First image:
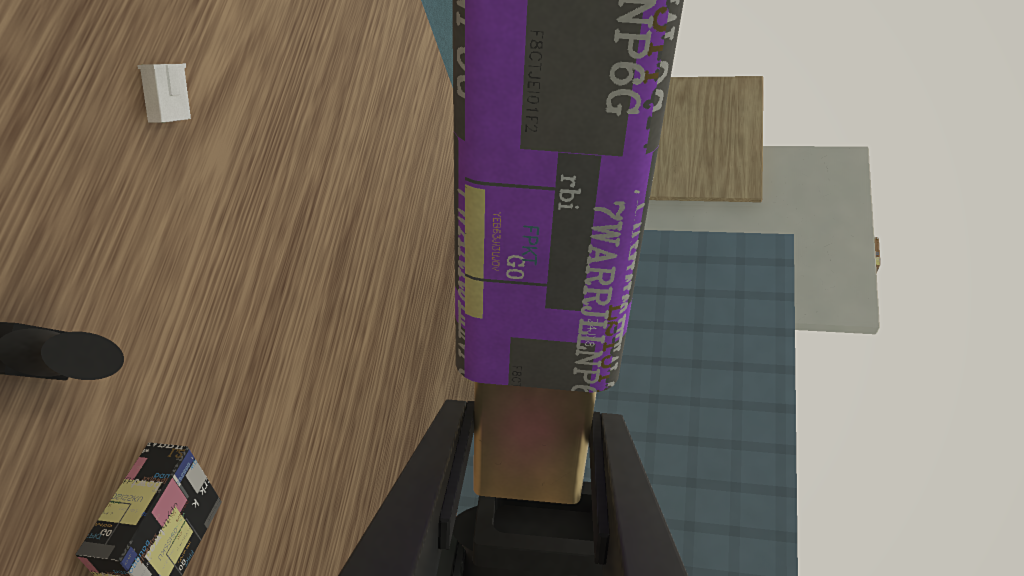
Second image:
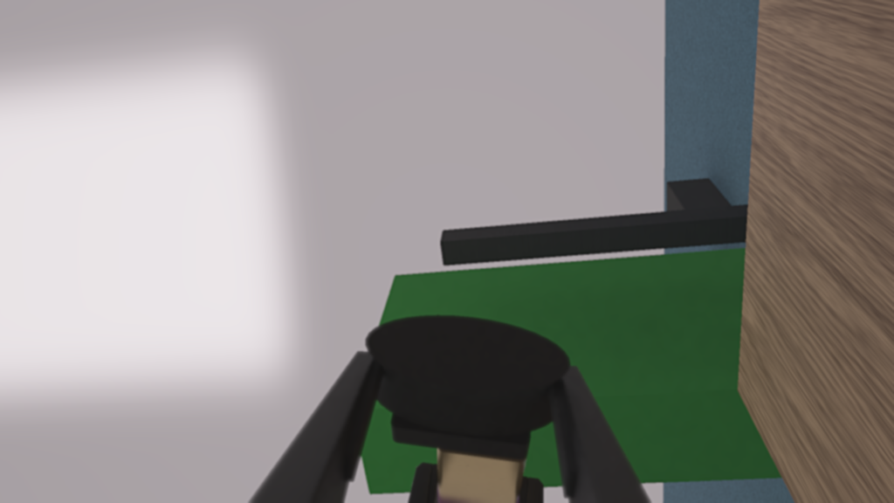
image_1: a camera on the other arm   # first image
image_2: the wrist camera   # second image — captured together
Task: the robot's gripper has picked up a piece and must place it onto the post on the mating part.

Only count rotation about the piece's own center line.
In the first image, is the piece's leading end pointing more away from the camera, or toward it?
toward
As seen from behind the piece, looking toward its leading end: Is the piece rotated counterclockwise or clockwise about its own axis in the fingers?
clockwise
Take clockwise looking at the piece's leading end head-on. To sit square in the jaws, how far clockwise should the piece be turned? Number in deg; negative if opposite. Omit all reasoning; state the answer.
4
